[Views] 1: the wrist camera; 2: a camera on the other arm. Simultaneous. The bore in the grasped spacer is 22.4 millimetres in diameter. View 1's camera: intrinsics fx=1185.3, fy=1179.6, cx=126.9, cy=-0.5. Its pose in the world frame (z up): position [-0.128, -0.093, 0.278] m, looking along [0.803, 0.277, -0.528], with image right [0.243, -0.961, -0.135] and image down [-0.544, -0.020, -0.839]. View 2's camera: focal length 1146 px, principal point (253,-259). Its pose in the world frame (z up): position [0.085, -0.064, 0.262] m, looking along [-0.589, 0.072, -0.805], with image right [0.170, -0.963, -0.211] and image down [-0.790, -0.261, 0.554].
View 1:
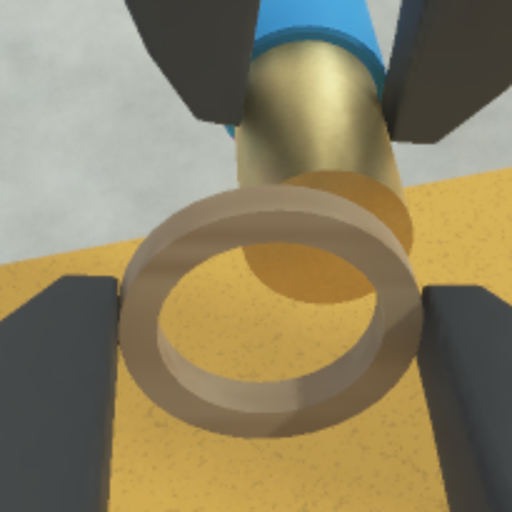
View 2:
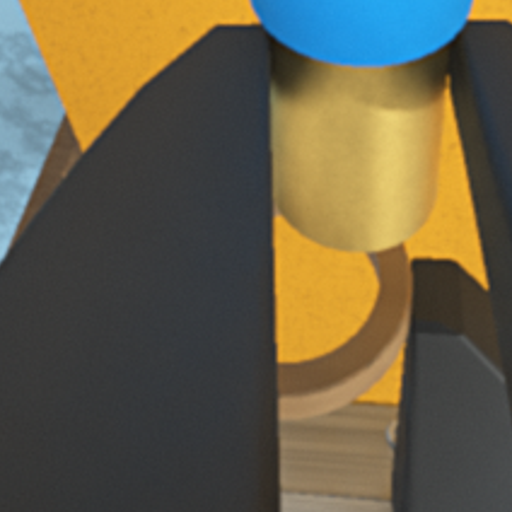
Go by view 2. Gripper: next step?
Swing the grasped spacer's tail end 3° left, pivoting on its leading end. Shift the grasped spacer 8 mm right and 3 mm away from the camera. Then slide it straight on.
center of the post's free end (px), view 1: (327,239)
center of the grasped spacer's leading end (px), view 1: (265,301)
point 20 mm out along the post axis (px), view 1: (348,371)
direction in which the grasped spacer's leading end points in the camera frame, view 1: [0.00, -0.47, 0.88]
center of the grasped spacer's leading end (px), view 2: (285,272)
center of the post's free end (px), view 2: (353,179)
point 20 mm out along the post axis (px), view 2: (350,290)
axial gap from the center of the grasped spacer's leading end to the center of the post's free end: 14 mm
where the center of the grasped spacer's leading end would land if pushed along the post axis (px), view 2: (284,195)
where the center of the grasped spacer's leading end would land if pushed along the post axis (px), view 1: (258,218)
